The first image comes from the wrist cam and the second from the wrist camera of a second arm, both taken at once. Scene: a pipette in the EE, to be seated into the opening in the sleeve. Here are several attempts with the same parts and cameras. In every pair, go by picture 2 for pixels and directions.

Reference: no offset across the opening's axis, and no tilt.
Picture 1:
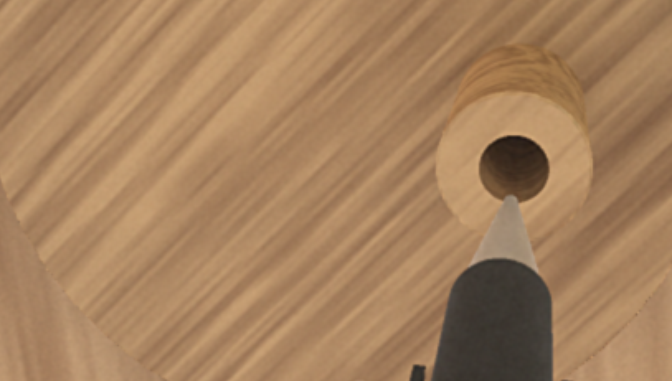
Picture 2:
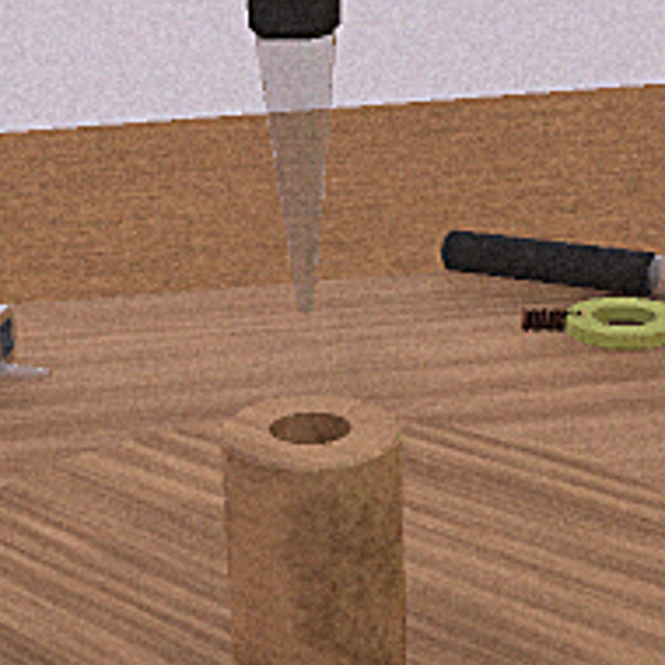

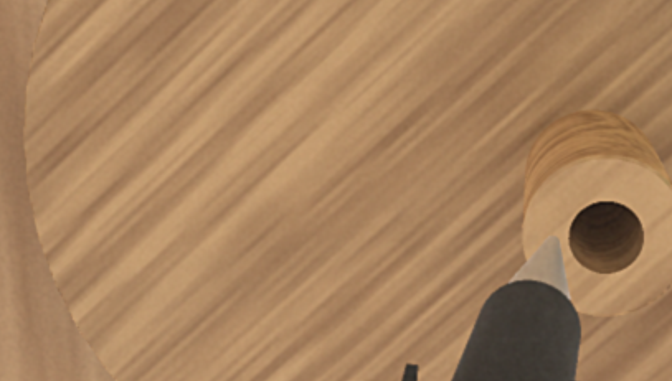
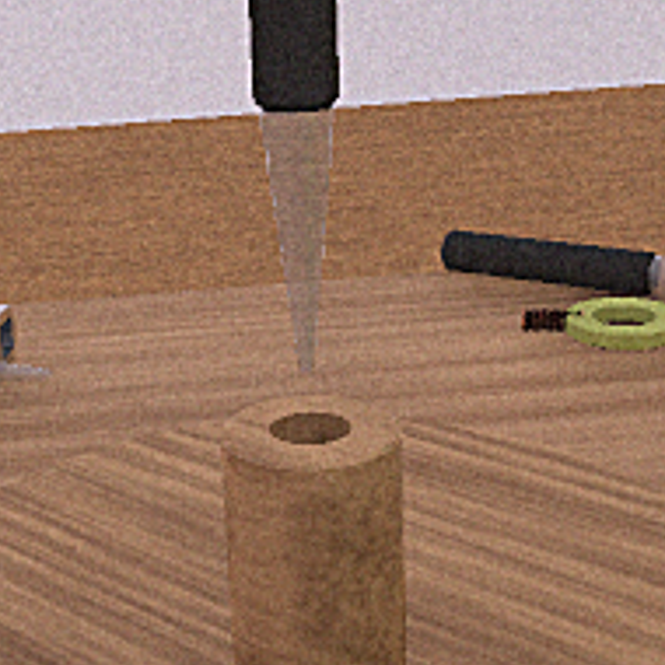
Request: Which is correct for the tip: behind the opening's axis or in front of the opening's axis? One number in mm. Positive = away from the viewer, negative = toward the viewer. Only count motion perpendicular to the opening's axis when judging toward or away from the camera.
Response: 6.2
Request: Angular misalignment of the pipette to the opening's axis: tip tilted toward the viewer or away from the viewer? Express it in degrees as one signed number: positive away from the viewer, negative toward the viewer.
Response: -5
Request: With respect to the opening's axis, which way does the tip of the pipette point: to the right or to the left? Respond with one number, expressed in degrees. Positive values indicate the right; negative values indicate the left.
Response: 0
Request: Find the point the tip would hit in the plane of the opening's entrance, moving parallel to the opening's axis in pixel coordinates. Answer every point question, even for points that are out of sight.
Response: [308, 405]
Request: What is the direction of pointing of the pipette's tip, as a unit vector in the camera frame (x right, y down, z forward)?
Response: [0.06, 0.97, 0.23]
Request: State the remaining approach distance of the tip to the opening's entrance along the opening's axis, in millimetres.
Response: 4.0 mm

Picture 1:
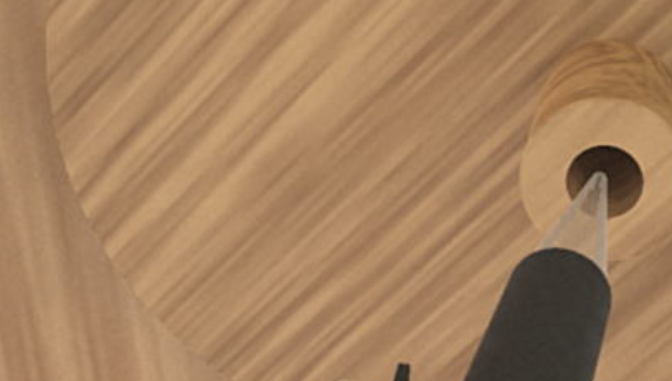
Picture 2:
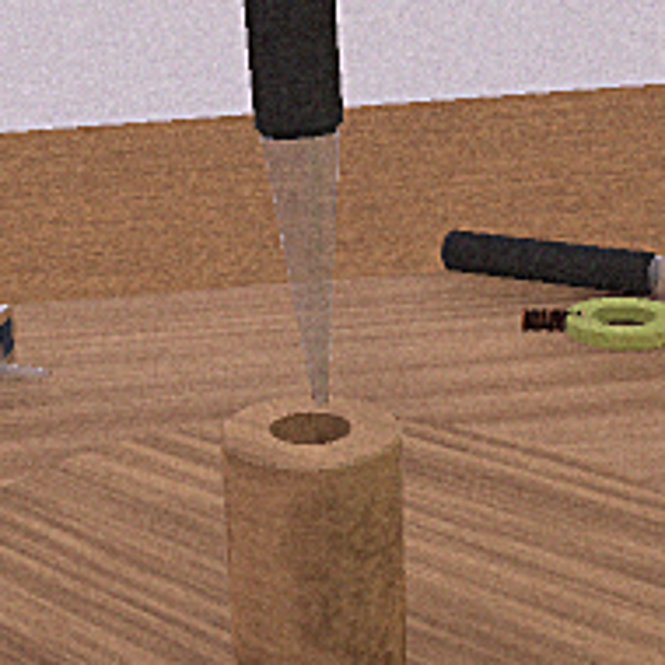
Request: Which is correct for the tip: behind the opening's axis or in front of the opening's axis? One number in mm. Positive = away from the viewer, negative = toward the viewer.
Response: 0.6
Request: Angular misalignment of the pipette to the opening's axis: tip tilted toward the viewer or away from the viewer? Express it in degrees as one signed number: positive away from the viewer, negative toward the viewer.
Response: -5
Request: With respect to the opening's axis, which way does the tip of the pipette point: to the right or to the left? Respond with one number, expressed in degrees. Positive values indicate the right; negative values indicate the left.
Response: 2
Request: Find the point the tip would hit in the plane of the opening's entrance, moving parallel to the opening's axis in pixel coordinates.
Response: [321, 425]
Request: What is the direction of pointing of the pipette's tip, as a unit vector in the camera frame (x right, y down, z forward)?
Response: [0.10, 0.97, 0.23]
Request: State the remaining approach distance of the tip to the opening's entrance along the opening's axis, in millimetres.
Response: 2.6 mm

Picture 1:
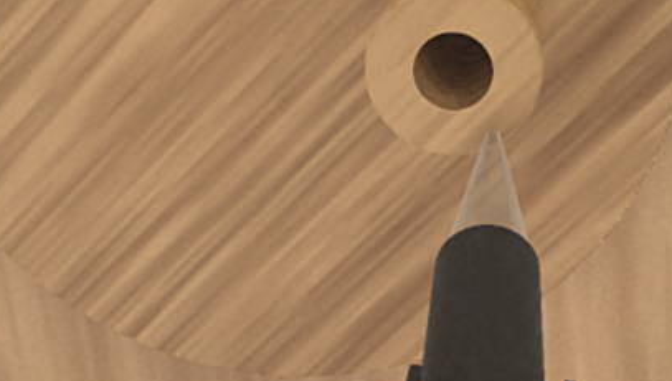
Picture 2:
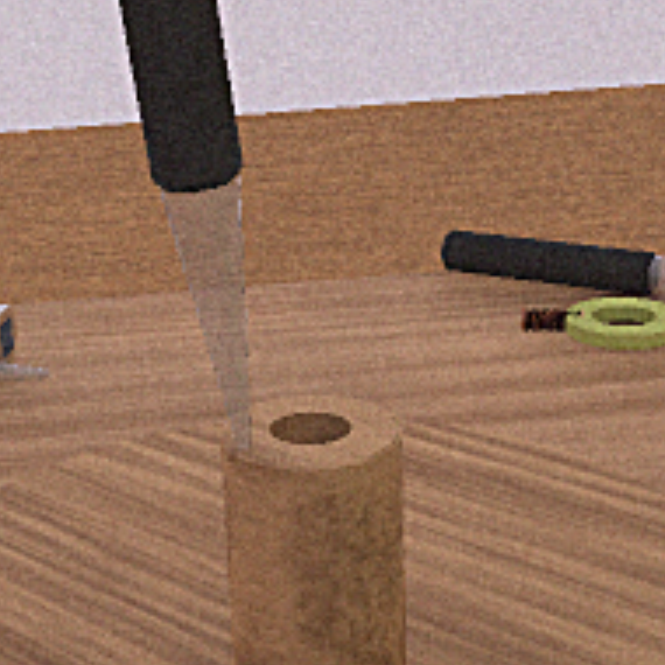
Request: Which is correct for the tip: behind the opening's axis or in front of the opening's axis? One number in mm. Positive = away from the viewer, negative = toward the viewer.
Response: -4.6
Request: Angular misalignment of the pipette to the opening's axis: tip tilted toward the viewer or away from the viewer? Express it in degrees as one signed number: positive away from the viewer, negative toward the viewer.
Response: 1
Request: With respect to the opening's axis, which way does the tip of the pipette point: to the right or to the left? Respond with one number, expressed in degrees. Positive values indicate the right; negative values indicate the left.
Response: 6
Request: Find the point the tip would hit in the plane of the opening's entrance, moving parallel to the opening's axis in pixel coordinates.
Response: [245, 448]
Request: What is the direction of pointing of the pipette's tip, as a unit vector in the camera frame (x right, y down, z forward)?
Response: [0.17, 0.93, 0.33]
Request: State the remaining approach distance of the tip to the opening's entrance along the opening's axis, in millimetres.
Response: 0.2 mm

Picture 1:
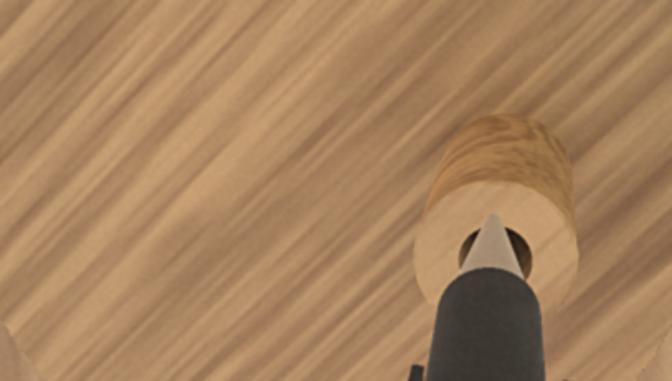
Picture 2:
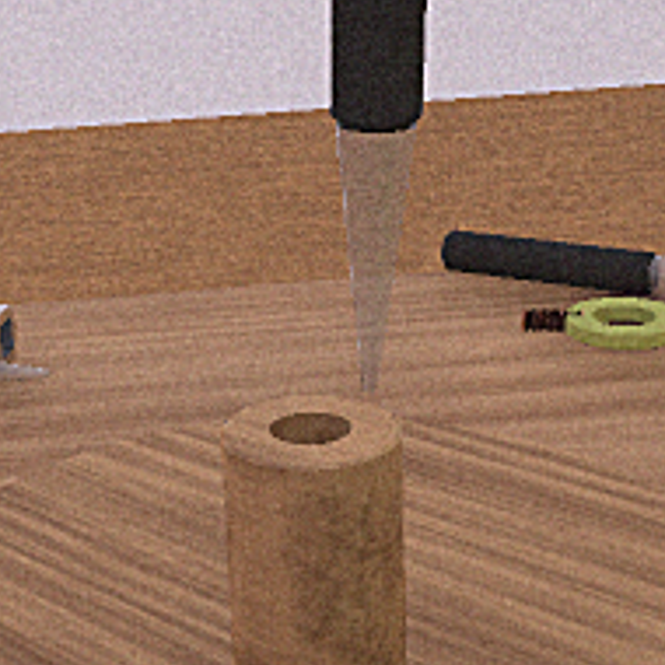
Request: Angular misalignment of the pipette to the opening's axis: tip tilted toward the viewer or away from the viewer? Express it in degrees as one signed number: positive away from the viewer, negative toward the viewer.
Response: 2
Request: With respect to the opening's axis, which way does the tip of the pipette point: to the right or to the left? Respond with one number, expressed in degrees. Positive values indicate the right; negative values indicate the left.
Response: -2
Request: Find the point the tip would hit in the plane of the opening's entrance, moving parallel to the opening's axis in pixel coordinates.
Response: [370, 424]
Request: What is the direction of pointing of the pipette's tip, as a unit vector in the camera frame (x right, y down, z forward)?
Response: [0.02, 0.94, 0.34]
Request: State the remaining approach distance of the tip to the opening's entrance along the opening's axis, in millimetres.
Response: 3.9 mm

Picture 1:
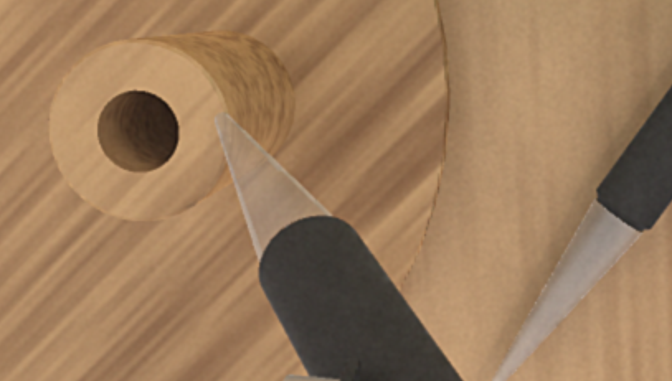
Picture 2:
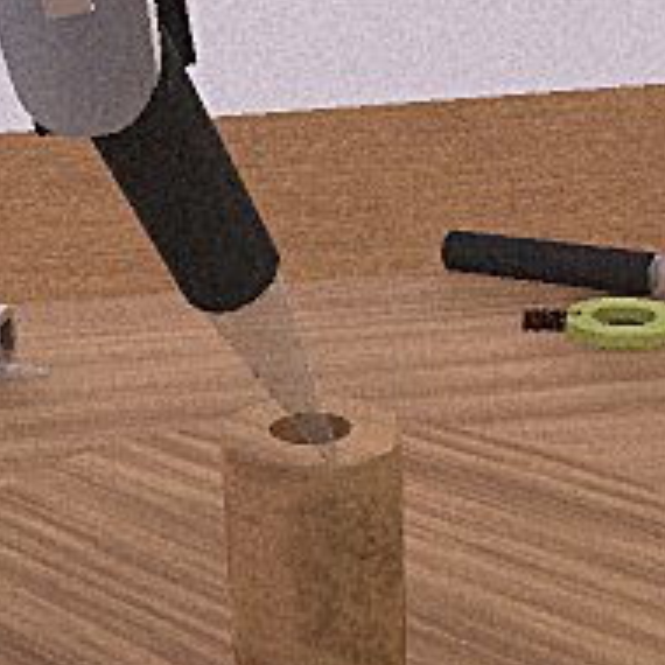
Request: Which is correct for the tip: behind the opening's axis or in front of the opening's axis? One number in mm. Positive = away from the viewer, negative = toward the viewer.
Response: -8.9
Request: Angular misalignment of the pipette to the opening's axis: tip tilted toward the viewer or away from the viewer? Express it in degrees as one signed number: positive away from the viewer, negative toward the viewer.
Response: 31
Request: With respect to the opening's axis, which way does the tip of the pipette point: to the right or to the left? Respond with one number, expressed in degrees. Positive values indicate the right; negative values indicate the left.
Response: 16
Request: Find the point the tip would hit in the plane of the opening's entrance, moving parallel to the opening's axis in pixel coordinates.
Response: [332, 462]
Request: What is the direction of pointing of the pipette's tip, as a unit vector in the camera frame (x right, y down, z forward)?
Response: [0.37, 0.62, 0.69]
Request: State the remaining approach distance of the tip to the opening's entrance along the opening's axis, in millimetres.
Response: 0.6 mm
